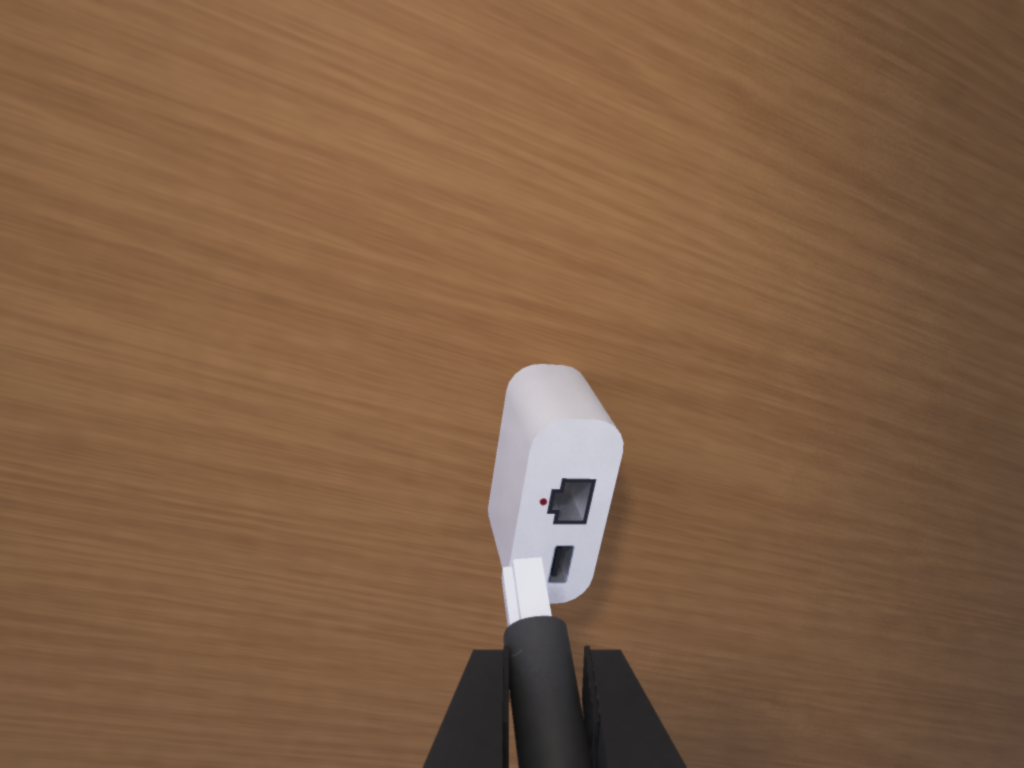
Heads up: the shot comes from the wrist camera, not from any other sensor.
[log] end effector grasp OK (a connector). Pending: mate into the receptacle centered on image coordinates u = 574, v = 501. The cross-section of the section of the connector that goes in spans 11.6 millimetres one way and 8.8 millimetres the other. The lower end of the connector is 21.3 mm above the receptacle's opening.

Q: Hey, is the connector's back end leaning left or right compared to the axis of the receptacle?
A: Left
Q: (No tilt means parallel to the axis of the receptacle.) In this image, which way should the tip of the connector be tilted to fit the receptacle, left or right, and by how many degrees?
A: Left, 9.0 degrees
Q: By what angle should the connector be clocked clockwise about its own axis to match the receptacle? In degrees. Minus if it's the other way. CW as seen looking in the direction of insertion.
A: +8.0
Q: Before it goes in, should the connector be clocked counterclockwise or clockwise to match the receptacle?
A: clockwise
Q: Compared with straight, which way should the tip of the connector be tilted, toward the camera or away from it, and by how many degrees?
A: Away from the camera, 18.8°
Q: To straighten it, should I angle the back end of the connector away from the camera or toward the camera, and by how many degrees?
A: Toward the camera, 18.8 degrees
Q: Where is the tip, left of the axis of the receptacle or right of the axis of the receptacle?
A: Left
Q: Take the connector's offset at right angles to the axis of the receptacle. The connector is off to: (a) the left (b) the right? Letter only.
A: a
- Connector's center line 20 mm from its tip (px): [537, 653]
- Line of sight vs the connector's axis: 61.7°
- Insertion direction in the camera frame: [-0.18, -0.43, 0.88]
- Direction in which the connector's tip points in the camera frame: [-0.12, -0.72, 0.68]
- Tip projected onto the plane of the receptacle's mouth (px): [508, 516]
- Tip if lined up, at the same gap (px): [597, 553]
